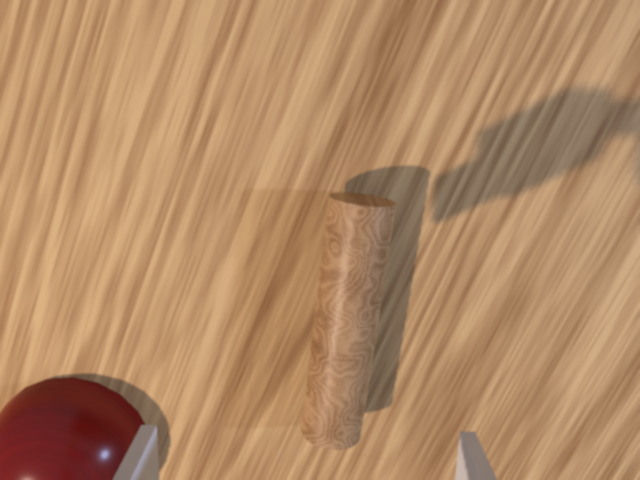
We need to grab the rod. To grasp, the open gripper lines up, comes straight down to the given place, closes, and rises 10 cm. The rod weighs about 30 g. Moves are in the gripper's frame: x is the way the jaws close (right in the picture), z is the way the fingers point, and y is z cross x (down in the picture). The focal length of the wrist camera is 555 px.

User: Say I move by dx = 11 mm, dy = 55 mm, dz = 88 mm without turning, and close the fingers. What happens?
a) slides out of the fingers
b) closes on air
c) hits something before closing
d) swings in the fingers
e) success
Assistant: e

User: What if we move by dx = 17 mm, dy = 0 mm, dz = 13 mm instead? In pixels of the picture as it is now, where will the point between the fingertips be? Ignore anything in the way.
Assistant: [374, 426]

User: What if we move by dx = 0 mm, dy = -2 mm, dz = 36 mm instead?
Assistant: [310, 375]

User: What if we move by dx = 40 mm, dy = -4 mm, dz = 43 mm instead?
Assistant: [437, 360]
